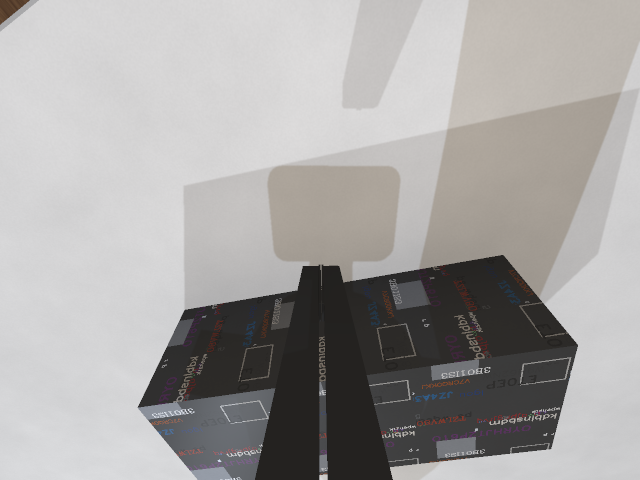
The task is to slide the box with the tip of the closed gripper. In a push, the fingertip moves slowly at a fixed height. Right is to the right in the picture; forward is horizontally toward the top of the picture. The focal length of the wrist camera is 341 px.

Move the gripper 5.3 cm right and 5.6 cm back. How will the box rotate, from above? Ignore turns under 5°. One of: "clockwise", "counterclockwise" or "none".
clockwise
